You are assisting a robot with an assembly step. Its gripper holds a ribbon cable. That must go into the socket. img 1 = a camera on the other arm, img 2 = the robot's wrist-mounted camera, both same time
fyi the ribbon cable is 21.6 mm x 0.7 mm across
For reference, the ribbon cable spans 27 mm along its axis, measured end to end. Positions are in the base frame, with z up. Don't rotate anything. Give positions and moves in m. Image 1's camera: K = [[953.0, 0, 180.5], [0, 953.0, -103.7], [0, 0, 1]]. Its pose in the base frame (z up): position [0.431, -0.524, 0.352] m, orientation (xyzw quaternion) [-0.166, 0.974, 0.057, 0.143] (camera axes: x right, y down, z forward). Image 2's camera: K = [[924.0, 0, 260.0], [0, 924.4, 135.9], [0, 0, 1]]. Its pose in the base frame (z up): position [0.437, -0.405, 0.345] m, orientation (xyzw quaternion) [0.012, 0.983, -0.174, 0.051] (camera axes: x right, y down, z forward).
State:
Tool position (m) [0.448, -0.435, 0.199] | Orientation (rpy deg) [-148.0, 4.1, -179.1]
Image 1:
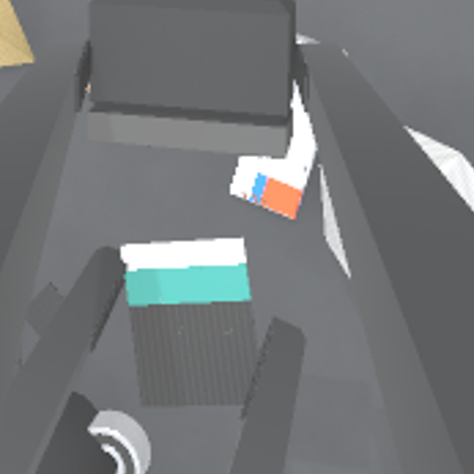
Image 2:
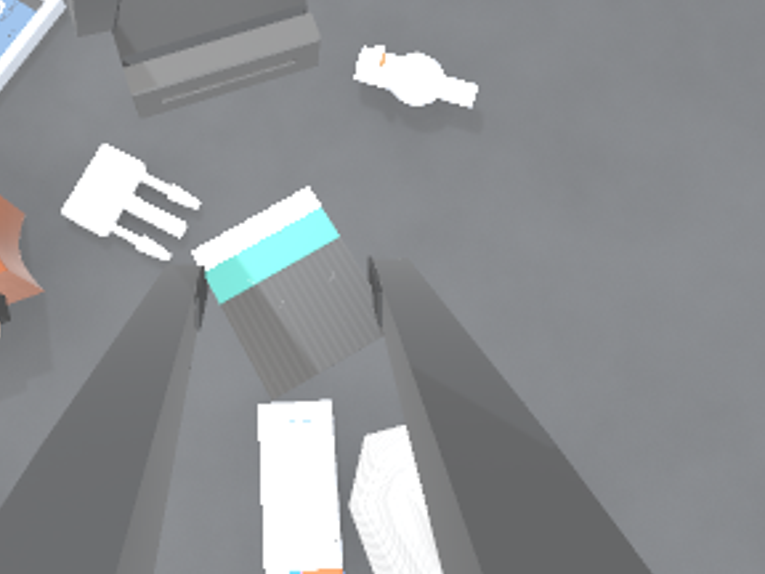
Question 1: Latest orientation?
[-148.0, 4.1, -179.1]
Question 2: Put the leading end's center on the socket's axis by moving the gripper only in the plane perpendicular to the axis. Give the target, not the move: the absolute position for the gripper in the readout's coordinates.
[0.444, -0.436, 0.207]
